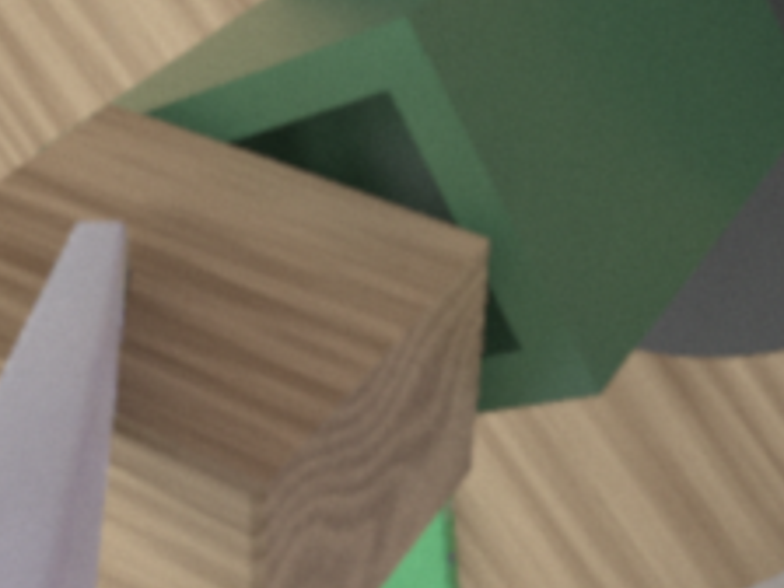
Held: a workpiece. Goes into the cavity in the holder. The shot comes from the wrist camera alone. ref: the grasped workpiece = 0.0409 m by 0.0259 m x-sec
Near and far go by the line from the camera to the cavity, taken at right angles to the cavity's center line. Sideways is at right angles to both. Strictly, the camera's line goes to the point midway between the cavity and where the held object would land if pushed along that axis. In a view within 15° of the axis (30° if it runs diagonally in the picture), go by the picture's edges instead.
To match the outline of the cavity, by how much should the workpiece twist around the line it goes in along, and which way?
Anticlockwise, 34°.

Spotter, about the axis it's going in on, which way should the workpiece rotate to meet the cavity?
Counterclockwise
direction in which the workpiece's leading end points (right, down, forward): [0.51, -0.37, 0.77]

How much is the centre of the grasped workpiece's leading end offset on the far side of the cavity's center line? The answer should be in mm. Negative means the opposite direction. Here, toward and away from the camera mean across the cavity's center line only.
0
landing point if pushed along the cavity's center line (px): (301, 269)
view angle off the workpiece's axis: 48°
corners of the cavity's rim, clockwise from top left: (93, 186), (388, 88), (523, 350), (213, 407)
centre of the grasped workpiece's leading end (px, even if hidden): (291, 278)

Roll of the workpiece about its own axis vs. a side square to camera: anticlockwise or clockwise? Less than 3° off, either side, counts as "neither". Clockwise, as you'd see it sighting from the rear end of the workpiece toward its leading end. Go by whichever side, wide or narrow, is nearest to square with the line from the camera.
anticlockwise
